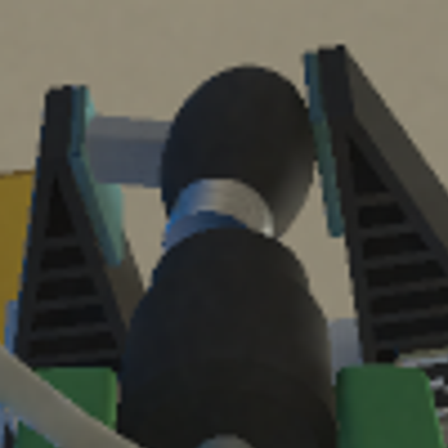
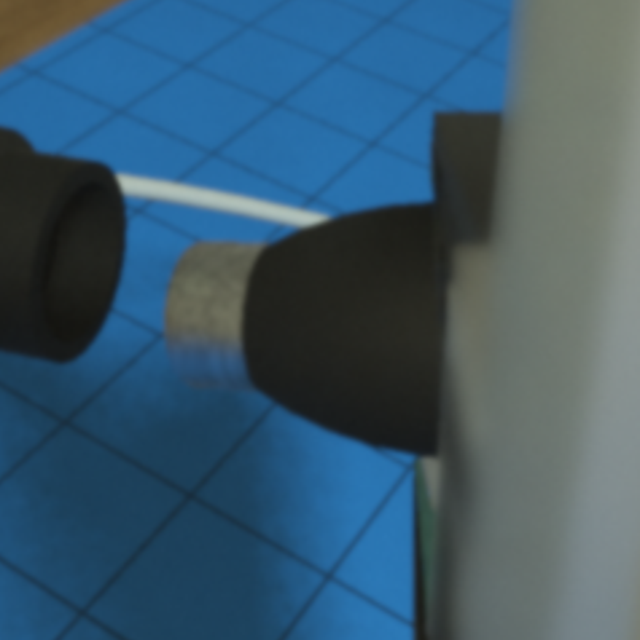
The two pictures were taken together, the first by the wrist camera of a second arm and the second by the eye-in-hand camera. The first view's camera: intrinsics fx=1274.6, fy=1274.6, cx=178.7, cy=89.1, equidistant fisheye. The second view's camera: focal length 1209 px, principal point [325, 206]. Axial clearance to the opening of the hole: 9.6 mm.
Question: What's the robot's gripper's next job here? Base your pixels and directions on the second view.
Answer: Swing the grasped object's rear end 6.5 deg down in the image and 4.8 deg away from the camera, pivoting on its leading end. Move the grasped object 2.2 mm up in the image. Then guide it straight in.
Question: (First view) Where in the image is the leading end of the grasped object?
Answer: [212, 252]
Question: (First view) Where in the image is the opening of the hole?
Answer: [229, 295]
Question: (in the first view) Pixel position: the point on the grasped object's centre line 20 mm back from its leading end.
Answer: [239, 157]
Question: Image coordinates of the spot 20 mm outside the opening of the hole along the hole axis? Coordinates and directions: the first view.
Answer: [231, 192]
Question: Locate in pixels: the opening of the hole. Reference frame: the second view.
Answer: [82, 262]
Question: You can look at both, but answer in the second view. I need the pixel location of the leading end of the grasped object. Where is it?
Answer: [194, 312]
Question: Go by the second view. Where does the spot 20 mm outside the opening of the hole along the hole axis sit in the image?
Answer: [330, 307]
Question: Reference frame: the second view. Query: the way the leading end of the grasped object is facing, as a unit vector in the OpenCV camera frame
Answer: [-0.95, -0.03, 0.32]
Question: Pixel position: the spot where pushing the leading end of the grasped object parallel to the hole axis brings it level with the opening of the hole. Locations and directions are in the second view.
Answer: [79, 291]
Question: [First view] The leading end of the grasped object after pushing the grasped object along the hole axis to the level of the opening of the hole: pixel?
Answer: [210, 305]
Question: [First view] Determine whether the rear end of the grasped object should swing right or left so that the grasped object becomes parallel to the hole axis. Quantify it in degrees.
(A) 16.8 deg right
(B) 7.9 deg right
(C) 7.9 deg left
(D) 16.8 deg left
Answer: C
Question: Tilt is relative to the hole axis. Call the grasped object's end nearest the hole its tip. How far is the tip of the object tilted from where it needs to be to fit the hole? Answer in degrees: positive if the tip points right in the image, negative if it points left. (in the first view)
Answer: -7.9°
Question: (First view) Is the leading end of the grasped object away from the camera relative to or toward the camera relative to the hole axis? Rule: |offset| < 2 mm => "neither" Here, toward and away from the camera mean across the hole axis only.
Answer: neither
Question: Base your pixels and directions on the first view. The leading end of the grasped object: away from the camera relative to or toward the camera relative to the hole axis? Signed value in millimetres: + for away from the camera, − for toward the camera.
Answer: +1.4
